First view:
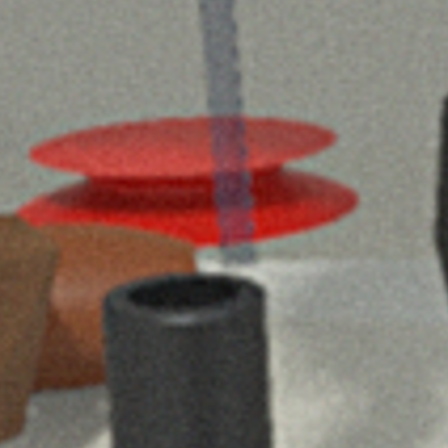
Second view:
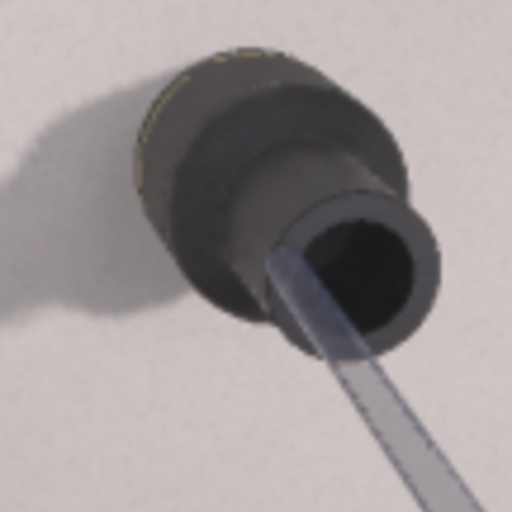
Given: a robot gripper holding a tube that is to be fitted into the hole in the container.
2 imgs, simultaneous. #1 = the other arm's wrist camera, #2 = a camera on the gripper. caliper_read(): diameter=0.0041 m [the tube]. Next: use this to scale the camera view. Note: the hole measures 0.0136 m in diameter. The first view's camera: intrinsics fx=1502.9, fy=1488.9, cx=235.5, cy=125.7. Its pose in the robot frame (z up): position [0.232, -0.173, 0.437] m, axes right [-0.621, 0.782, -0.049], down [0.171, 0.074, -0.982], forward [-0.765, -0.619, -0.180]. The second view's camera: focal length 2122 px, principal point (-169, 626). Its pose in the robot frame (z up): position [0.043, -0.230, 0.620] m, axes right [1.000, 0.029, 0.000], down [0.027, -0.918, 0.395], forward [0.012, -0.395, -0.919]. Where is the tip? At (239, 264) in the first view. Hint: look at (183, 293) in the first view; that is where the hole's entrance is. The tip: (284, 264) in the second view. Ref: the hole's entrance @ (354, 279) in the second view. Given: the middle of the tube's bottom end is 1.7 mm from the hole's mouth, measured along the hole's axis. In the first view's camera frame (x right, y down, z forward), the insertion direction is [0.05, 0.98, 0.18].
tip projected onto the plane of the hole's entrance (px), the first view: (239, 277)
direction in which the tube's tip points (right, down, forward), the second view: [0.00, -0.43, 0.90]
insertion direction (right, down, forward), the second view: [0.00, -0.39, 0.92]
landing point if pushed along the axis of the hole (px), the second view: (281, 261)

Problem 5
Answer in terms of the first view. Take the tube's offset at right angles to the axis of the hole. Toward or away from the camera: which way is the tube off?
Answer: Away from the camera

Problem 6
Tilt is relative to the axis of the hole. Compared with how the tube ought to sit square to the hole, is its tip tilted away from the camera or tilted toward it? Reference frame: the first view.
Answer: Toward it
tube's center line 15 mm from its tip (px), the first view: (228, 144)
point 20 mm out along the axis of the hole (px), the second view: (397, 326)

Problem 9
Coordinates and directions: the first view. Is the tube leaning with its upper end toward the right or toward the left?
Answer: Its upper end is leaning toward the left.

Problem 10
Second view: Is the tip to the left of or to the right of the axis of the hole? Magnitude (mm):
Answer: left, 8 mm

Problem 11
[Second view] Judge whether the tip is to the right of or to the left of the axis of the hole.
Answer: left
